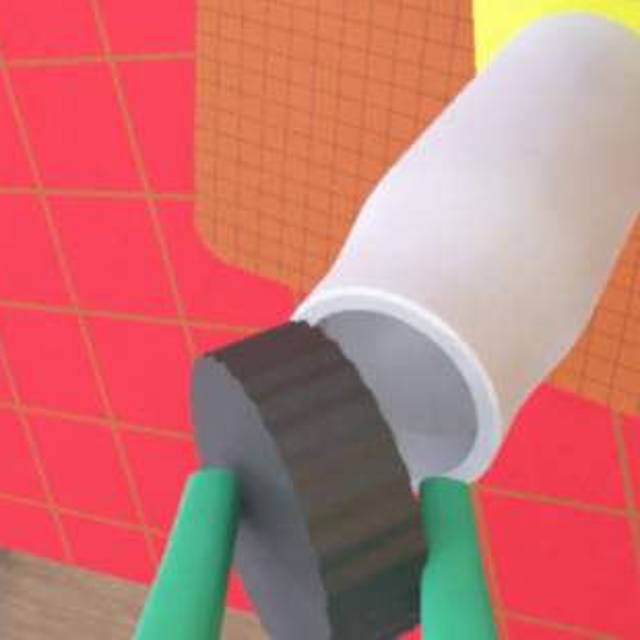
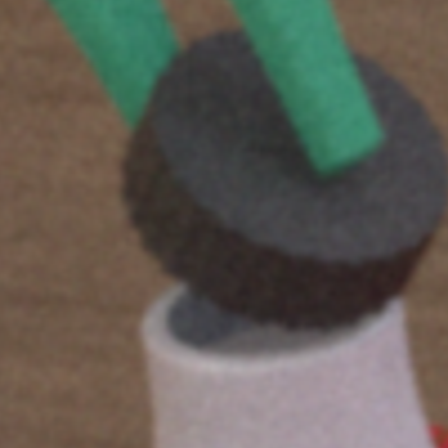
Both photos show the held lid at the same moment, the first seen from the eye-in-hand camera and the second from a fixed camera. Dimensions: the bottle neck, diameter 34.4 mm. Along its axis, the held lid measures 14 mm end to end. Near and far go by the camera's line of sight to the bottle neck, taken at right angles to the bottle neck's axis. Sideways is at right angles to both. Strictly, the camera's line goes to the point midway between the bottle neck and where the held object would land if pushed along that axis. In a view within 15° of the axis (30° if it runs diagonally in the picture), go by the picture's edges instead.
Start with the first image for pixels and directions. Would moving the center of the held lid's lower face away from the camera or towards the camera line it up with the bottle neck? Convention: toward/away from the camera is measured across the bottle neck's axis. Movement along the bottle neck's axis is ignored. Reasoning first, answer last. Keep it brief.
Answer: The first image: leading end at (344, 469), bottle neck at (384, 395)
The second image: leading end at (270, 210), bottle neck at (270, 306)
Let g be the gap along the axis, d the offset away from the first image's camera, and s the offset to the right in the first image
s ≈ 1.1 mm
In the first image it looks 10.9 mm out along the axis: 0.72 g + 0.7 d = 10.9
In the second image it looks 1.8 mm across the axis (right is positive): 0.95 d - 0.31 s = 1.8
Solving: g = 12.9 mm, d = 2.3 mm
Answer: towards
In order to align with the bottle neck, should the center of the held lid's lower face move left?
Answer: yes
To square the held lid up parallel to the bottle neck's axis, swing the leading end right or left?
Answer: left
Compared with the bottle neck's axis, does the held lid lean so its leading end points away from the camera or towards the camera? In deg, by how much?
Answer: 18° towards
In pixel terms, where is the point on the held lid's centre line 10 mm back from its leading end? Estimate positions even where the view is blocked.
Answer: (278, 499)
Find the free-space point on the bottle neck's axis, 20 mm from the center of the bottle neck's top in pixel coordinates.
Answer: (320, 491)
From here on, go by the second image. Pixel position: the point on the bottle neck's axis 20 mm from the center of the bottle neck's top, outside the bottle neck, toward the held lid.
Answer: (250, 169)
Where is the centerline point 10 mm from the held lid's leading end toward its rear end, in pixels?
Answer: (293, 160)
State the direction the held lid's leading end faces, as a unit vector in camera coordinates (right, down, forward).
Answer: [-0.33, 0.70, 0.63]
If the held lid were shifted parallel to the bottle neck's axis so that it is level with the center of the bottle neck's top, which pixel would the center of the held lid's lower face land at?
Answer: (282, 299)
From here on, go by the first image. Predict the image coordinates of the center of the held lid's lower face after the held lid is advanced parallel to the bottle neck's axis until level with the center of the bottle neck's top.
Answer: (384, 409)
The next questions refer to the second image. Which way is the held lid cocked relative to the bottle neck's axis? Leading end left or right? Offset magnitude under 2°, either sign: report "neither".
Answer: left
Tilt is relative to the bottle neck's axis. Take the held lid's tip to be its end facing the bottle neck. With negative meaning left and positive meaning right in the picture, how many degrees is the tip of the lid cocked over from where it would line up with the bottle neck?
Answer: -24°
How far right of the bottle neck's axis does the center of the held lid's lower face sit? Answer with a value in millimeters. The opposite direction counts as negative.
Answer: 1.8
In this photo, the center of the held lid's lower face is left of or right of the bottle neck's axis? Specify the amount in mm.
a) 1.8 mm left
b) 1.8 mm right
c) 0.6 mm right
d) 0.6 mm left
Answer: b
